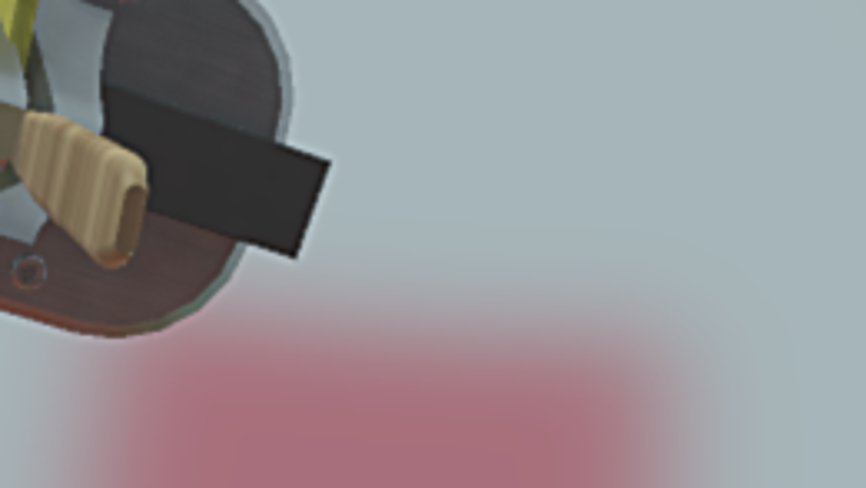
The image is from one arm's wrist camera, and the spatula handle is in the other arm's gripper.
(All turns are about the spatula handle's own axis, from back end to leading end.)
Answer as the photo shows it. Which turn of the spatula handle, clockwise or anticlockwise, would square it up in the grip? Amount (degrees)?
8° clockwise

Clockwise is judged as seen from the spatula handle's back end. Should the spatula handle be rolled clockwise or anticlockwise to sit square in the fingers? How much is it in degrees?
8° anticlockwise
